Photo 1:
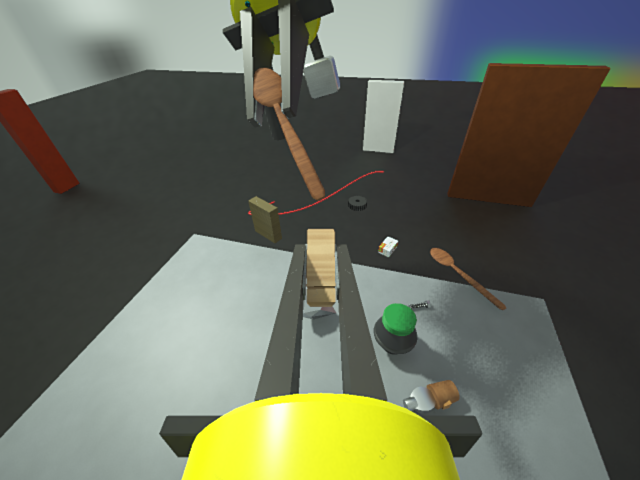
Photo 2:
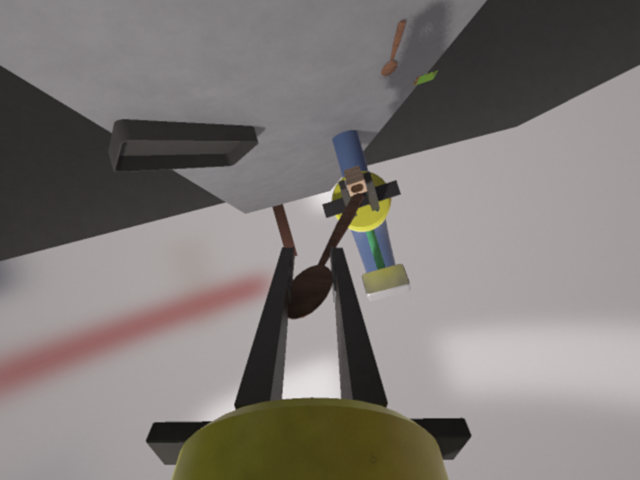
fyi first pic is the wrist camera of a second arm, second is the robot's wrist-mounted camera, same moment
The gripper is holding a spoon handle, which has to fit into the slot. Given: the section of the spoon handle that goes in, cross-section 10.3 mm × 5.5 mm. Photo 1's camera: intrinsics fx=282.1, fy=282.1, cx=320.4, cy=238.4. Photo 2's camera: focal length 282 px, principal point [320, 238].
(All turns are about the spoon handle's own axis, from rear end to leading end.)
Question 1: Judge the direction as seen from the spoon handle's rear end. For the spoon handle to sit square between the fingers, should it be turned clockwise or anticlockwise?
clockwise
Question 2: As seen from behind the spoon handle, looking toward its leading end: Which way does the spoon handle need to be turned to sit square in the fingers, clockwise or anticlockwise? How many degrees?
clockwise, 18 degrees
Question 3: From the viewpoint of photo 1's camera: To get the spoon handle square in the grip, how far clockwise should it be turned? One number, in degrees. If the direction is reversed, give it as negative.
-18
